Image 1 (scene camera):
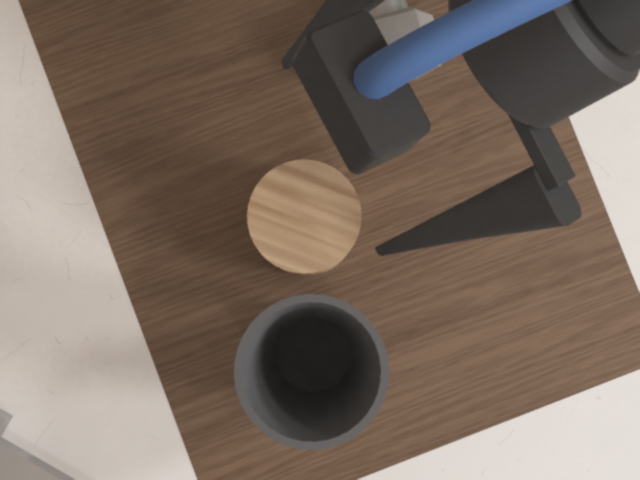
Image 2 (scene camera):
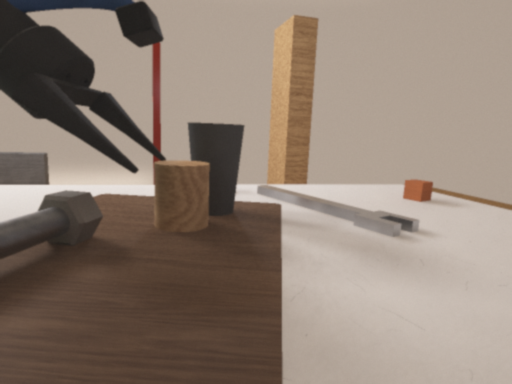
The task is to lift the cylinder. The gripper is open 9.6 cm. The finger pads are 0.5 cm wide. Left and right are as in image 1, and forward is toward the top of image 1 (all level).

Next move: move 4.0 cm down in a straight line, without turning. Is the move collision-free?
Yes
